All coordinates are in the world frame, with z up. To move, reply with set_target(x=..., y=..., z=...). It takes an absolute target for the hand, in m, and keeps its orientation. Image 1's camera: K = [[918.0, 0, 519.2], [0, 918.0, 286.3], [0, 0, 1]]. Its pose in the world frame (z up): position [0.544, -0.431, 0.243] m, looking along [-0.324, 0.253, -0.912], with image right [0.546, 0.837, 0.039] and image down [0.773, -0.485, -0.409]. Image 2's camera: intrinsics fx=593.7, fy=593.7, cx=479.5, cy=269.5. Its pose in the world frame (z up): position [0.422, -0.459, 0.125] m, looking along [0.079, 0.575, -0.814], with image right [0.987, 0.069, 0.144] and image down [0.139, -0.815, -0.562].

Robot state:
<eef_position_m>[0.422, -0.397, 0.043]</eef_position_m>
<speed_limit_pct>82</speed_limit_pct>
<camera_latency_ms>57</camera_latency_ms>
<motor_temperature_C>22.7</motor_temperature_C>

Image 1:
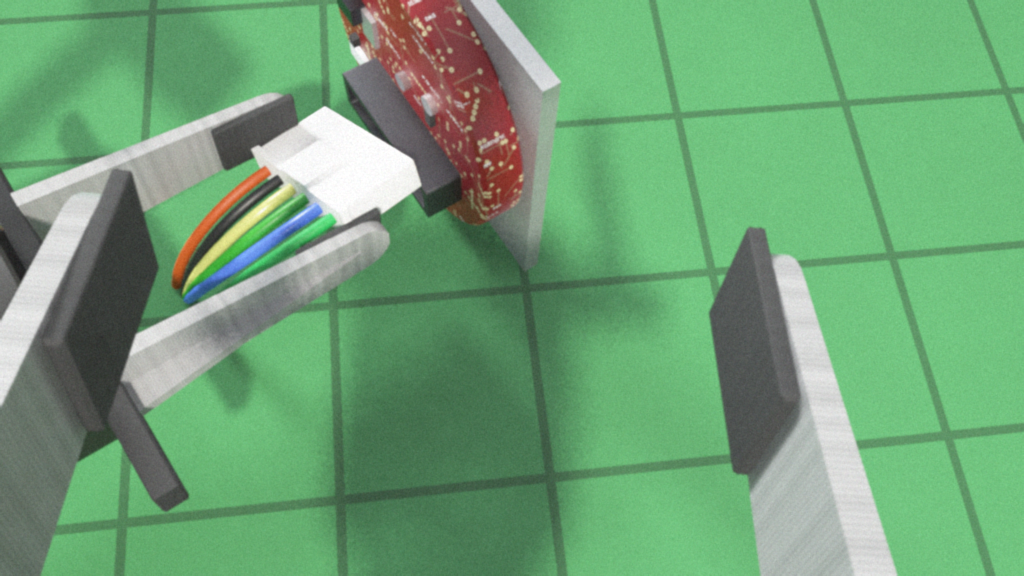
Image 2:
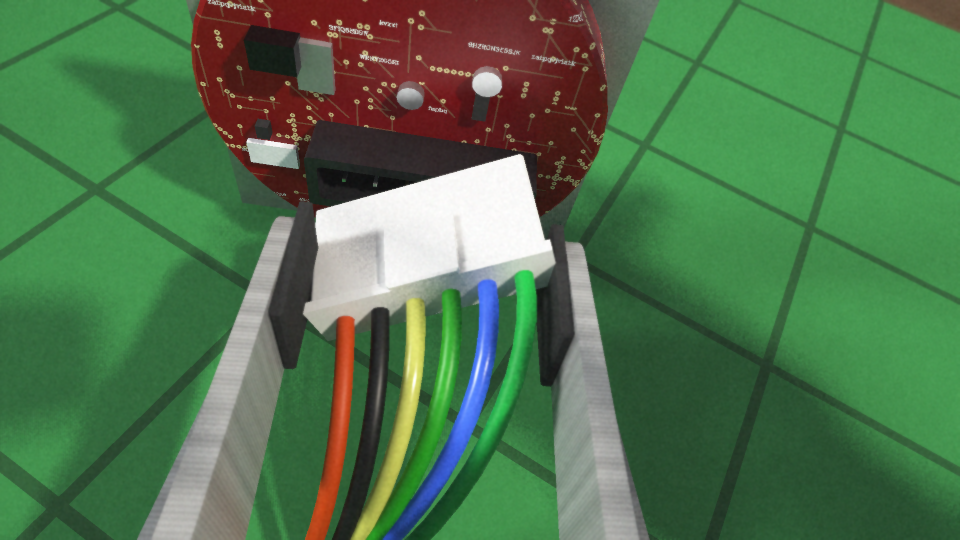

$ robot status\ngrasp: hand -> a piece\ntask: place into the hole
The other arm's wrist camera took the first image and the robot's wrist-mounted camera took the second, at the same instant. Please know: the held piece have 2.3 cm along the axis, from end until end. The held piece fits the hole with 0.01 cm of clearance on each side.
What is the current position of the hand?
[0.422, -0.397, 0.043]
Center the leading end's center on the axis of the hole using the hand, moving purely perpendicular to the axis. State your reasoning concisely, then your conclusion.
Now at [0.422, -0.397, 0.043]
Move by [-0.001, 0.000, -0.005]
x: 0.422 - 0.001 = 0.421
y: -0.397 + 0.000 = -0.397
z: 0.043 - 0.005 = 0.038
Answer: set_target(x=0.421, y=-0.397, z=0.038)
